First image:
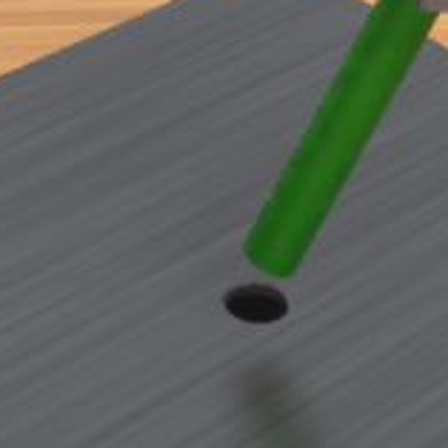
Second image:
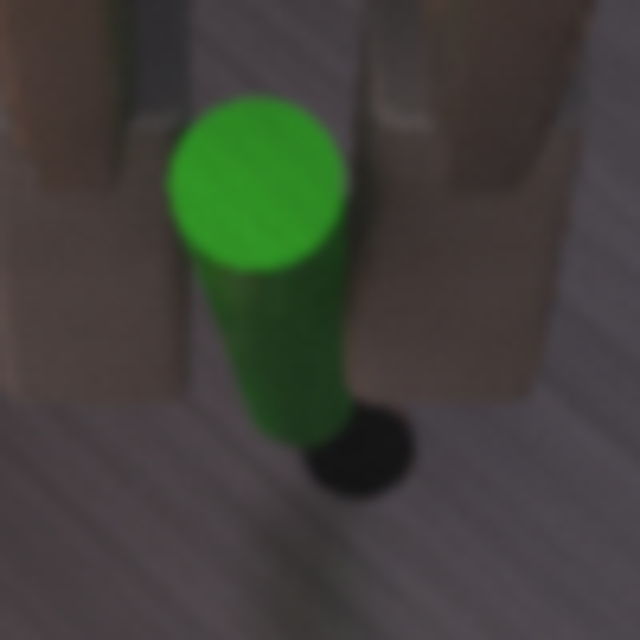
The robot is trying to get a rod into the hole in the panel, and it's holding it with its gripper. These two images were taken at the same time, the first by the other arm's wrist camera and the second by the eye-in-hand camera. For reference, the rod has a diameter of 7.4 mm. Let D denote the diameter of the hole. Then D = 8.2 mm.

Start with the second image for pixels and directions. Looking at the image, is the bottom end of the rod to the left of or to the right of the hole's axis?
Left
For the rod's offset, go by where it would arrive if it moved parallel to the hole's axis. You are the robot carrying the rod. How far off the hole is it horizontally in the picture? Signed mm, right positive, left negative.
-3.9 mm
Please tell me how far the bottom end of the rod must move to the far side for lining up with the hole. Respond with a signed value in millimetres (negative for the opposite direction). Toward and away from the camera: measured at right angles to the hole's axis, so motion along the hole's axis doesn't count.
+0.6
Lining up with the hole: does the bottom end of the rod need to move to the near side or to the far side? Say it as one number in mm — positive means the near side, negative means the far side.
-0.6
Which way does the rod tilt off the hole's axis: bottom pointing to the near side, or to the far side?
Far side
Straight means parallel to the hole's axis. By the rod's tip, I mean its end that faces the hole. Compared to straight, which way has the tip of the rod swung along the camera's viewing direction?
Away from the camera
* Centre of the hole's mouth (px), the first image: [256, 302]
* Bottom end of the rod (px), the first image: [269, 257]
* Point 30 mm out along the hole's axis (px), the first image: [274, 108]
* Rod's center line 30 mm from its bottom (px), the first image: [372, 71]
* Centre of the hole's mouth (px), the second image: [358, 446]
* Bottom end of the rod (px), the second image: [298, 393]
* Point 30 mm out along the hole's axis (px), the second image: [343, 231]
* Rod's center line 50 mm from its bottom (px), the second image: [274, 273]
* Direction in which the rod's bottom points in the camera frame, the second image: [0.06, 0.06, 1.00]
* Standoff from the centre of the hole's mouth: 10.1 mm
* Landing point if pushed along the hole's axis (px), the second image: [305, 458]
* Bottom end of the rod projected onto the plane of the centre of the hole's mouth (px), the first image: [263, 321]
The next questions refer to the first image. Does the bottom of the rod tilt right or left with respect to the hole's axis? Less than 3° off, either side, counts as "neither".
Left
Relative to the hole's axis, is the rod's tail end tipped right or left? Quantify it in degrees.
Right, 20°
